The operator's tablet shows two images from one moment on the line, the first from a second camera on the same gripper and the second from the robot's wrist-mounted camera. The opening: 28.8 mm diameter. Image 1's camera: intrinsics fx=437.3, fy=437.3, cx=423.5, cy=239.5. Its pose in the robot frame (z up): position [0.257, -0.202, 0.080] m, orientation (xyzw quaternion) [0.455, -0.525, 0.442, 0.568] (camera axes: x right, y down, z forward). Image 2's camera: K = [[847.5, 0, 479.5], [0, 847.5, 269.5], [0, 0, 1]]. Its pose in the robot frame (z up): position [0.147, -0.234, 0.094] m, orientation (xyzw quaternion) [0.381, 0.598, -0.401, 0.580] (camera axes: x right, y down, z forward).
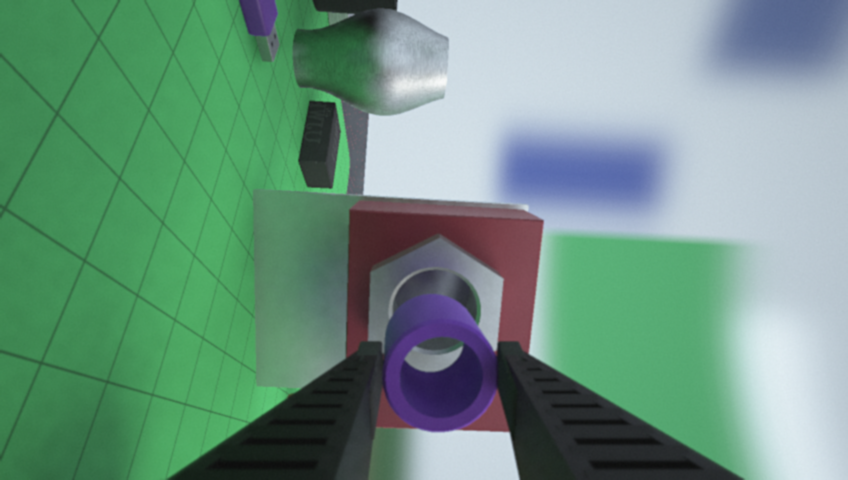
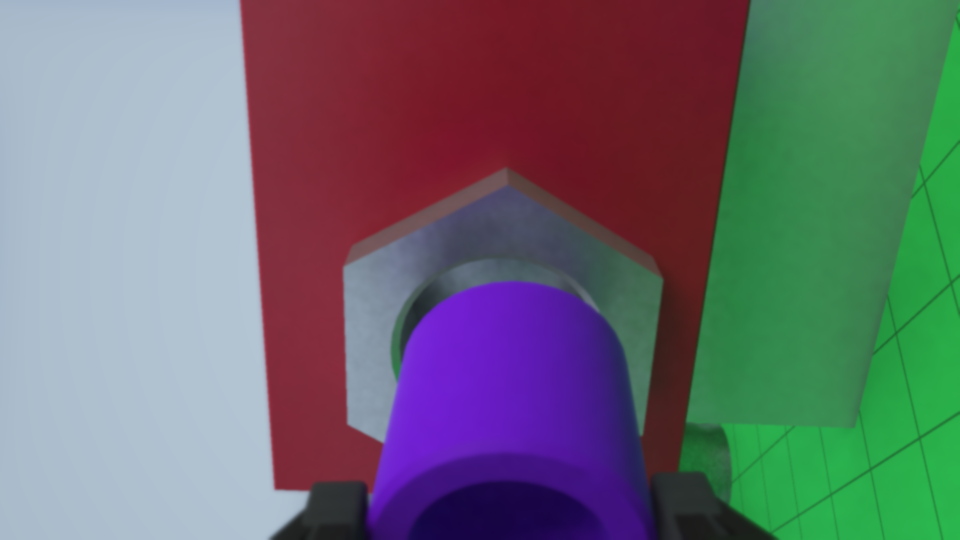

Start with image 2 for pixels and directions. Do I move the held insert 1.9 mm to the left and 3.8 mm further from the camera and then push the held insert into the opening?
No. Tilt the held insert's tail end 3 degrees to the right and 6 degrees nearer to the camera, pivoting on its leading end. Then make that move, and guide it straight in.
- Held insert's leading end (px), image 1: [431, 339]
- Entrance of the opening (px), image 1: [434, 312]
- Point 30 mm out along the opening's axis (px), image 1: [440, 351]
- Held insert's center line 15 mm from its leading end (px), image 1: [435, 356]
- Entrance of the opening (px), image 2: [499, 354]
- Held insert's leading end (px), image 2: [514, 378]
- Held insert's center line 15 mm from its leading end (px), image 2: [512, 459]
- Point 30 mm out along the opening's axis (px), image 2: [502, 484]
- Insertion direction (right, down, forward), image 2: [0.01, -0.39, 0.92]
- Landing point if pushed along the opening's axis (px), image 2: [511, 330]
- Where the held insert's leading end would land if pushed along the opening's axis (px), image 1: [429, 322]
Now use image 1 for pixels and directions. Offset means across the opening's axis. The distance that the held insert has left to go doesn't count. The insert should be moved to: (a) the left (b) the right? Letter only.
b
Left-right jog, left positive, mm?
-2.2 mm
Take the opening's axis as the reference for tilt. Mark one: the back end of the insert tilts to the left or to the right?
right
